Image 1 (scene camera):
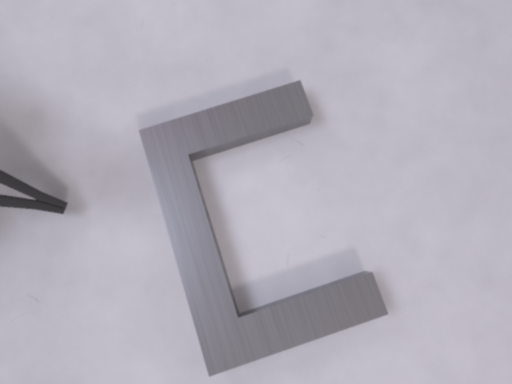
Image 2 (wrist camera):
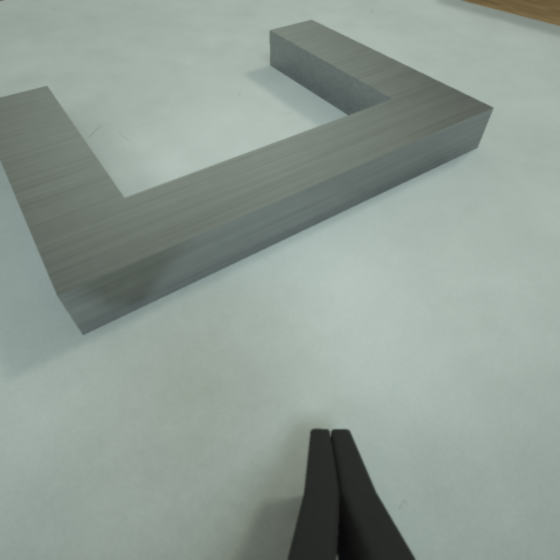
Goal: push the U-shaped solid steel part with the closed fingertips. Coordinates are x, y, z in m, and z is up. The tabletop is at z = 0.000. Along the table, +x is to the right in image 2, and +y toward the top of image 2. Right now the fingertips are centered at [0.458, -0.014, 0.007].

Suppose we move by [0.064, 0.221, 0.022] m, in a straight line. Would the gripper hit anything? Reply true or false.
true
